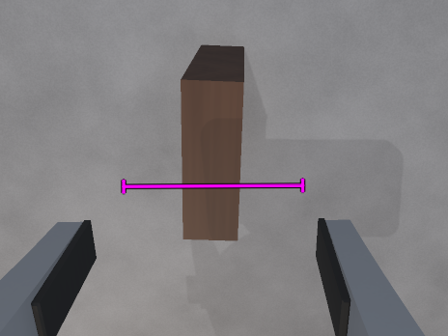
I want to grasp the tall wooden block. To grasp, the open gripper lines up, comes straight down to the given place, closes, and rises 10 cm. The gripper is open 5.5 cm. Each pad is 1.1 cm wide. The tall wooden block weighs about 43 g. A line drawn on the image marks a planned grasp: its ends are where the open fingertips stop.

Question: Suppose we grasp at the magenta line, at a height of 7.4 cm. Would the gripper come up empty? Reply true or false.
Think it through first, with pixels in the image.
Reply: Open fingertips: (123, 186) and (302, 185)
Way in: clear.
Between the pads: nothing. They close 1.1 cm short of it.
Answer: true
